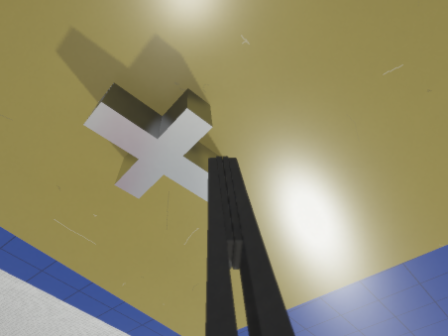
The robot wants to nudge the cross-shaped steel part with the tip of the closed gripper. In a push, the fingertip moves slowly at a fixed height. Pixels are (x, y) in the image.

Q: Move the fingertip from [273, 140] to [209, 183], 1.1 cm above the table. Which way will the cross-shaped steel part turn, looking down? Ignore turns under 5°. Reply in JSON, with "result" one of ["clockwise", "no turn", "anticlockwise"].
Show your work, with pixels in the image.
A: In the image, it goes mostly left.
The center of mass is at [162, 144].
The push's line passes below the center of mass.
Pushing left, below the center of mass, turns it clockwise.
Answer: {"result": "clockwise"}
